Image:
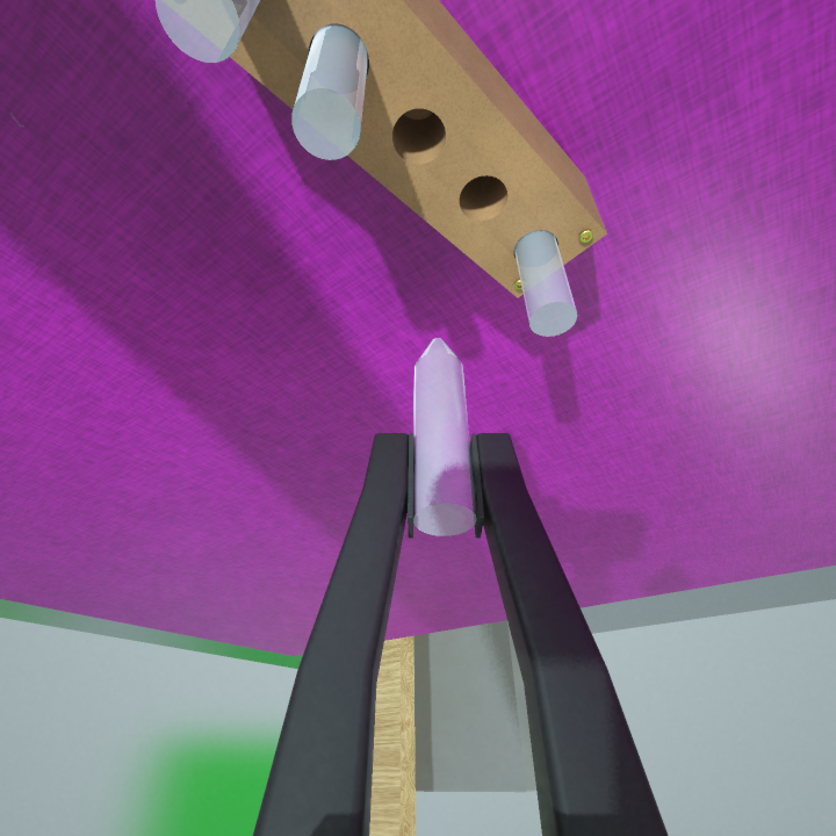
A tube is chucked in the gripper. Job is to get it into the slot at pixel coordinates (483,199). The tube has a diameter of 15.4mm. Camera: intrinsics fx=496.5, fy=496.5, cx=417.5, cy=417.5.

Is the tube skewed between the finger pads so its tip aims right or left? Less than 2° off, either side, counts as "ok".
ok
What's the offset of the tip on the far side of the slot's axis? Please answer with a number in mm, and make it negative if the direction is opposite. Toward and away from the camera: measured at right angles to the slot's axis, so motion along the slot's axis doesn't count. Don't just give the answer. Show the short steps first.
Tip at x=437, y=342, slot at x=483, y=199
Gap along the axis ≈ 40.7 mm
Pushed straight in, it lands at x=433, y=264
Its miss has a component of 57.6 px away from the camera
Scale that way ≈ 2.43 px/mm
Offset = 57.6 / 2.43 = 23.7 mm
Answer: +23.7
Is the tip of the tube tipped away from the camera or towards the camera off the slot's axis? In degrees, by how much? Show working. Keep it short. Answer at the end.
If it were straight, the tube would be seen about 46° from end-on
It's seen about 39° from end-on
Its back end leans 46 - 39 = 7° towards the camera, so its tip points away from the camera
Answer: Away, 7°
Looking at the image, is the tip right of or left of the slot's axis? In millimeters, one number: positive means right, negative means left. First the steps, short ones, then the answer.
Tip at x=437, y=342, slot at x=483, y=199
Gap along the axis ≈ 40.7 mm
Pushed straight in, it lands at x=433, y=264
Its miss has a component of 56.0 px left
Scale that way ≈ 2.8 px/mm
Offset = 56.0 / 2.8 = 20.0 mm
Answer: -20.0
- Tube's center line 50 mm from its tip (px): x=442, y=462
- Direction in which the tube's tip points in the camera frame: [0.00, -0.74, 0.67]
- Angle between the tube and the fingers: 0°
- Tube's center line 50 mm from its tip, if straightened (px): x=444, y=474
